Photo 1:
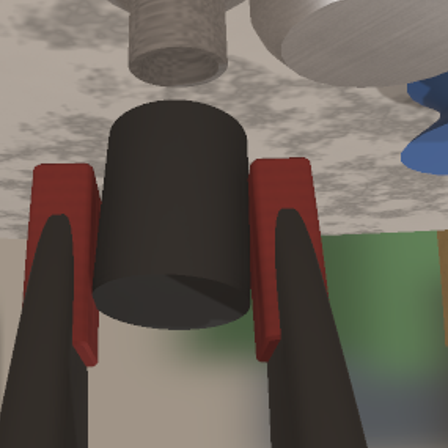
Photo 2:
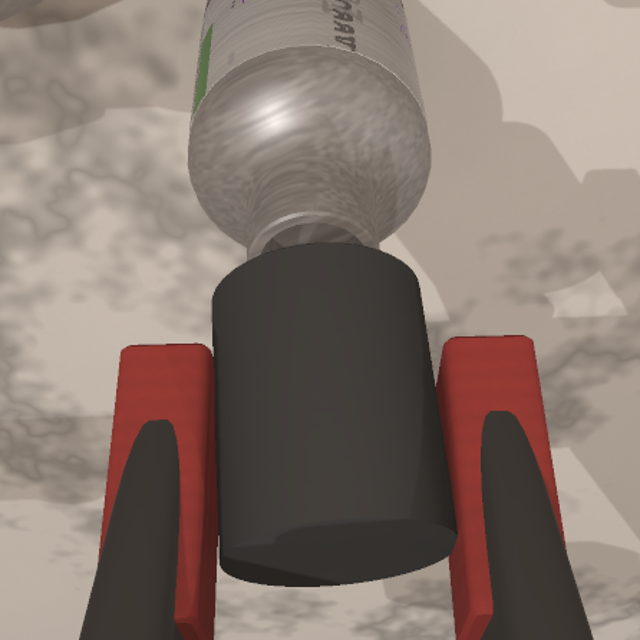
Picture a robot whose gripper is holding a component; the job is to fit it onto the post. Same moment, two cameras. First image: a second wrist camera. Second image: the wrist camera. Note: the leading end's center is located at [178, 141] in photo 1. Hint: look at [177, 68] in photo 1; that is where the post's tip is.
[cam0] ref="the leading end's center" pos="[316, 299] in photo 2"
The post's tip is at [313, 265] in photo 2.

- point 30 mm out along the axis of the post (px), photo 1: [179, 245]
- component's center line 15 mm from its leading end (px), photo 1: [174, 219]
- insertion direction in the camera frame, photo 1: [-0.01, -0.95, 0.32]
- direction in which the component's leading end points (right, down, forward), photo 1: [0.04, -0.82, 0.57]
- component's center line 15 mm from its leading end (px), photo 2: [327, 421]
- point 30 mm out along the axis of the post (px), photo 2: [321, 458]
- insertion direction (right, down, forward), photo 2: [-0.04, -0.70, 0.72]
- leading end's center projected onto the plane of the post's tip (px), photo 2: [313, 235]
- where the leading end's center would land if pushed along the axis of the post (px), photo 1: [177, 80]

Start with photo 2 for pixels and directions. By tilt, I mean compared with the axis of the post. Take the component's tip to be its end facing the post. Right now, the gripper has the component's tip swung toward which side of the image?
Left

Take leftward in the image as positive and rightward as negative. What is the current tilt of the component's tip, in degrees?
3°

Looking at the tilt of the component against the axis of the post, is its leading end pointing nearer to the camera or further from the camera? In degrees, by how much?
16 degrees nearer

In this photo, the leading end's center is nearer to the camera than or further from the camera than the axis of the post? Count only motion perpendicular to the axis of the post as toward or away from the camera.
nearer

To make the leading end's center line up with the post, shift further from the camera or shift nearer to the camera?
further
